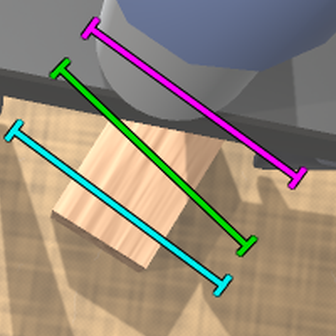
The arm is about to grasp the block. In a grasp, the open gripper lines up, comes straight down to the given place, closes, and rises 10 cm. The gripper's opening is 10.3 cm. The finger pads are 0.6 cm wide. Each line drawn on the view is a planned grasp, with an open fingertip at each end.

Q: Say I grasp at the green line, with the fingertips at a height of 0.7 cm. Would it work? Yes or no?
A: Yes
